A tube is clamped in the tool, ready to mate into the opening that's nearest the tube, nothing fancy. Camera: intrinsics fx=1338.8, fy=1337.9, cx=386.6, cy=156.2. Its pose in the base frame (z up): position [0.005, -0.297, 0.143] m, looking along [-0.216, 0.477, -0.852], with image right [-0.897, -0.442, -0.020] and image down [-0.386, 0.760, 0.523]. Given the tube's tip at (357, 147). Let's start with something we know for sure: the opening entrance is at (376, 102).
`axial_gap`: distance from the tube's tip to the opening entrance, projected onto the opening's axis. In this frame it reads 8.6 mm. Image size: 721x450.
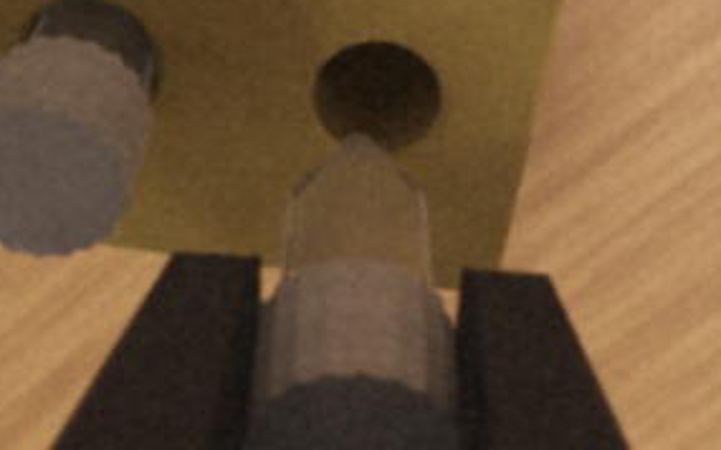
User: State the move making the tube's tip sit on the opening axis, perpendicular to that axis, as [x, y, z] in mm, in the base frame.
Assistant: [-1.4, -0.7, 0.0]

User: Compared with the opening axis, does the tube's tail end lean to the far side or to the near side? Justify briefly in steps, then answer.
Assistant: If it were straight, the tube would be seen about 31° from end-on
It's seen about 33° from end-on
Its tail end leans 33 - 31 = 2° to the far side, so its tip points to the near side
=> far side

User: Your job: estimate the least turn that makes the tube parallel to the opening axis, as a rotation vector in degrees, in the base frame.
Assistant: [1, 2, 0]

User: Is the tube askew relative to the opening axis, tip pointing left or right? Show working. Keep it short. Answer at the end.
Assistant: Tip at (357, 147)
30 mm back along its center line: (353, 365)
If it were straight, that would be at (342, 353)
The difference has a component of 11.9 px right
At about 13.28 px/mm, that's 11.9 / 13.28 = 0.9 mm
Its tail end leans asin(0.9 / 30) = 2° that way, so its tip points left
=> left

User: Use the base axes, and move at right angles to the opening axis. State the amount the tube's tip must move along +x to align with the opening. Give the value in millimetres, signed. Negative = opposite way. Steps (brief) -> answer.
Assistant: Move right ≈ 1.6 mm, along [-0.92, -0.39, 0.00]
Move to the far side ≈ -0.1 mm, along [-0.39, 0.92, 0.00]
x: 1.6 × -0.92 + -0.1 × -0.39 = -1.4 mm
=> -1.4

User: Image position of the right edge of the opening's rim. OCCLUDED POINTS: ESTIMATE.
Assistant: (441, 106)

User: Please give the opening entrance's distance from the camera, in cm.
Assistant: 13.3 cm

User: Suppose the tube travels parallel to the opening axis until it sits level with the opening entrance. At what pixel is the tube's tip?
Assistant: (361, 102)

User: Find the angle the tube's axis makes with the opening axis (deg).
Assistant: 3 degrees
